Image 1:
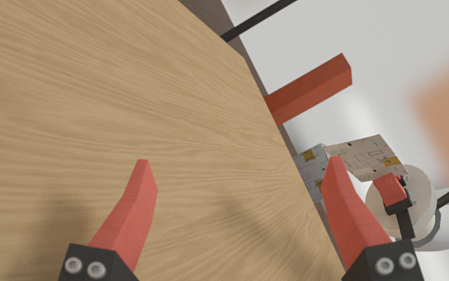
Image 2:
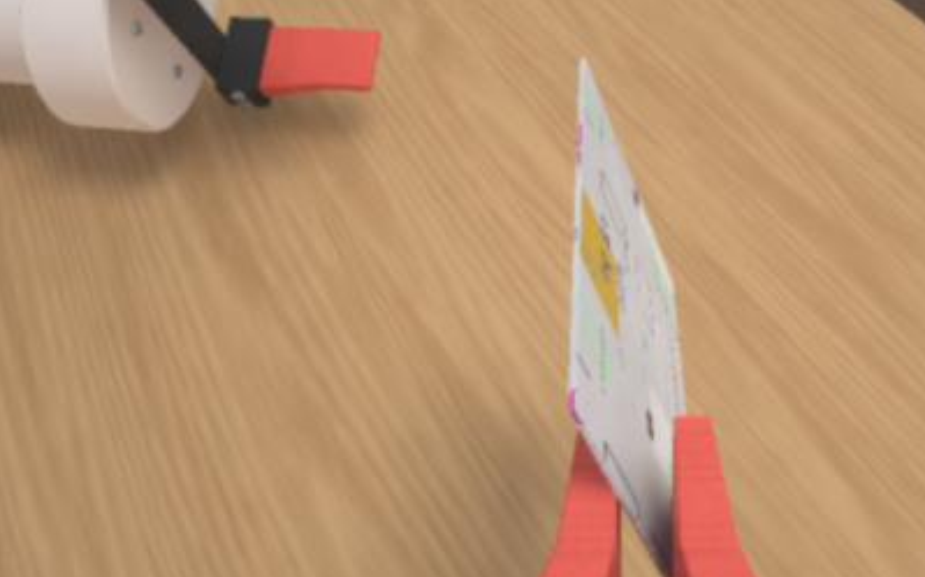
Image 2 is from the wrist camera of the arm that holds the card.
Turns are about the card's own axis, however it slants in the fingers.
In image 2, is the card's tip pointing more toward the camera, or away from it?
Away
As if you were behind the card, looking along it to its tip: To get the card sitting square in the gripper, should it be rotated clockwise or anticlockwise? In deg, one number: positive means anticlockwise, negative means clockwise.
-17
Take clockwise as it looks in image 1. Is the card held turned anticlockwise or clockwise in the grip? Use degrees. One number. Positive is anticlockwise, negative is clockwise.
-17
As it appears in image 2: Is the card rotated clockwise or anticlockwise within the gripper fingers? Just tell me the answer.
Anticlockwise
